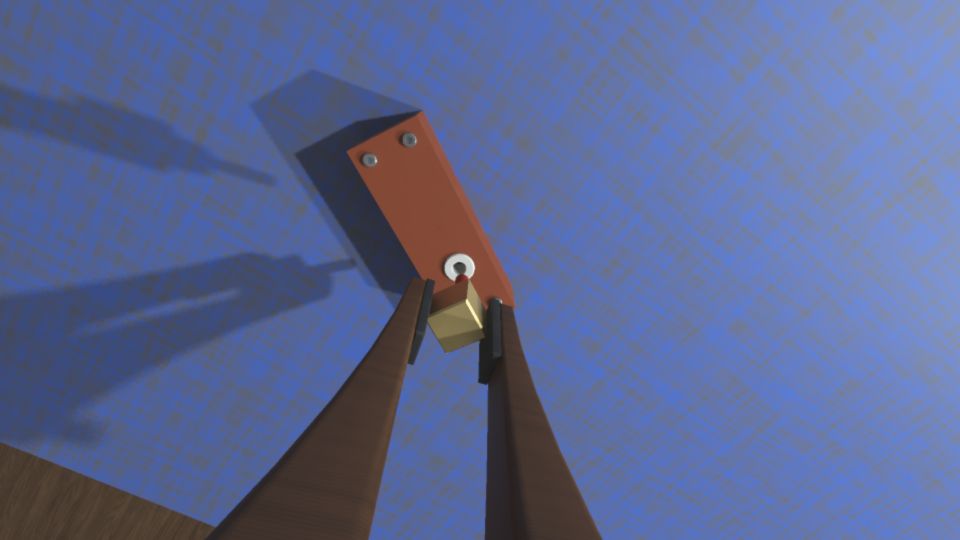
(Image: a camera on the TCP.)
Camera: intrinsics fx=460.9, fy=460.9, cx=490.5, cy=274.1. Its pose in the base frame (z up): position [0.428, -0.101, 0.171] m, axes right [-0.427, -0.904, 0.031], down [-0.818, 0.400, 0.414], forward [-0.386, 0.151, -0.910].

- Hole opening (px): (459, 268)
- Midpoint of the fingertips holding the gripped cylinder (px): (458, 303)
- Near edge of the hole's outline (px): (459, 262)
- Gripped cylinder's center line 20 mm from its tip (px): (458, 309)
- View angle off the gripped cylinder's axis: 25°
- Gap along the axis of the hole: 16.6 mm
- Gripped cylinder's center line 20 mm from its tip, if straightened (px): (460, 310)
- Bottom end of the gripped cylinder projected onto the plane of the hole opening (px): (463, 260)
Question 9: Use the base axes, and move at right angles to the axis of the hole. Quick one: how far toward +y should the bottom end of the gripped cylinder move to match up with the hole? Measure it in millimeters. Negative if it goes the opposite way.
2.8
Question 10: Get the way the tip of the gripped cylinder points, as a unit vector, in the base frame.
[-0.02, -0.02, -1.00]
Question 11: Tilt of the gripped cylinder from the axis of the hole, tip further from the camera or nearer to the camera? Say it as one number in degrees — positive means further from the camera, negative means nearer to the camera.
1
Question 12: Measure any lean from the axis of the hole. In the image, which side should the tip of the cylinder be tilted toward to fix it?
Left
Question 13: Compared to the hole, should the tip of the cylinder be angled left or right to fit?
Left.
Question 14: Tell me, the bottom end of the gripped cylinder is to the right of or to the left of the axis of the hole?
Right
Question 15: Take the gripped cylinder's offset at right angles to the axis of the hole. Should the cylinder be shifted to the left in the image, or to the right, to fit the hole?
It should be shifted to the left.
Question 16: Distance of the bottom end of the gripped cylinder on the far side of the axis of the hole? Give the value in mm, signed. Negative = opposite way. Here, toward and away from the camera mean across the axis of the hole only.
-3.4
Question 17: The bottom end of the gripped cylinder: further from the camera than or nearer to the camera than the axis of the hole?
Nearer
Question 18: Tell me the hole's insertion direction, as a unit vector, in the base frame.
[0.00, 0.00, -1.00]
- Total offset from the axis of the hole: 3.6 mm
